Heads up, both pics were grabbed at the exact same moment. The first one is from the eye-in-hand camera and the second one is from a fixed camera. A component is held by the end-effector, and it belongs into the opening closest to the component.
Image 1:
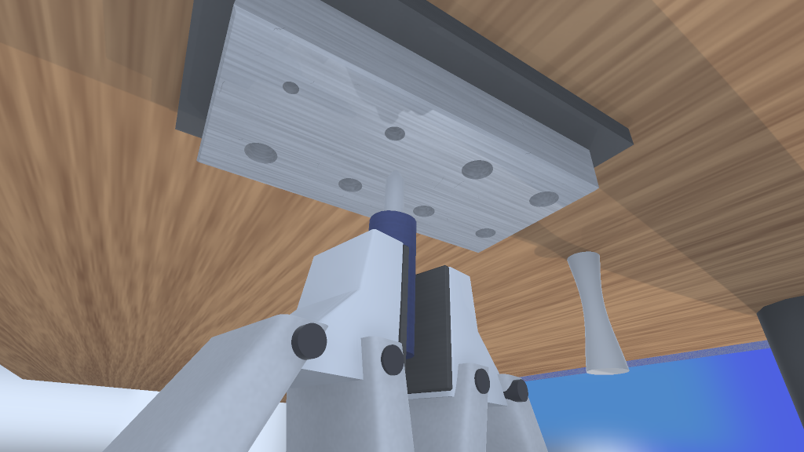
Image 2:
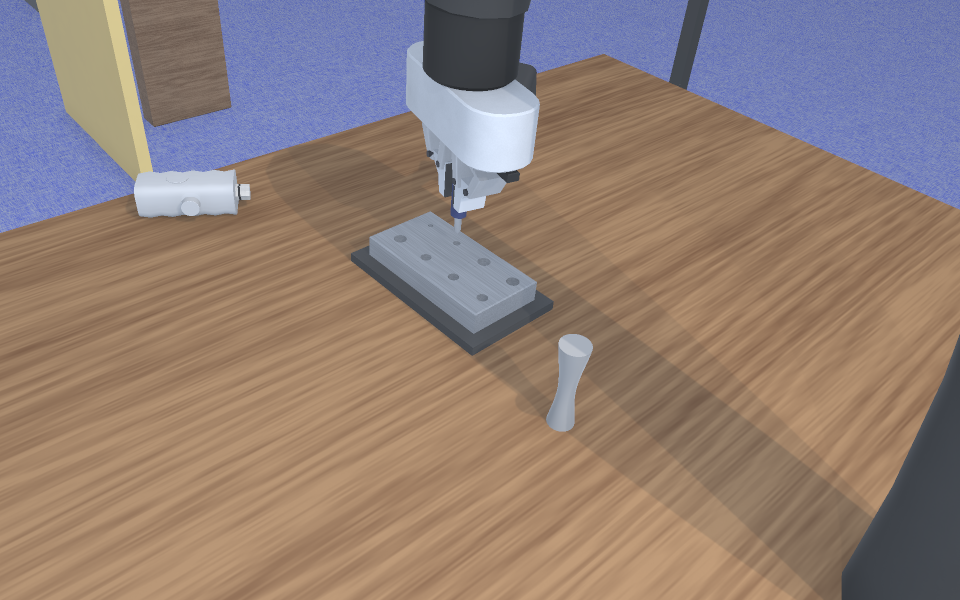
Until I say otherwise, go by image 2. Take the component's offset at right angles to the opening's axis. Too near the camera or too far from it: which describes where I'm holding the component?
Too near the camera.

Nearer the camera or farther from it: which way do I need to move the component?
Farther from it.

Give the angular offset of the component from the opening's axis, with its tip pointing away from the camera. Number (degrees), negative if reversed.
0
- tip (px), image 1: (395,172)
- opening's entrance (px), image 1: (394,133)
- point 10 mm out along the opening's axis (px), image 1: (393,163)
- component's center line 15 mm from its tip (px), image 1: (393,222)
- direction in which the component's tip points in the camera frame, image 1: [0.04, -0.87, 0.50]
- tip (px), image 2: (457,232)
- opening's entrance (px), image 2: (456,243)
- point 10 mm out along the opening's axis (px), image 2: (457,231)
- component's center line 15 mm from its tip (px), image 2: (458,214)
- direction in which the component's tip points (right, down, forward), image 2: [-0.07, 0.78, 0.62]
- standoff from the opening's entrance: 10.9 mm
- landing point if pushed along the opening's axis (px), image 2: (456,245)
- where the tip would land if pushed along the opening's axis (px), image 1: (397,140)
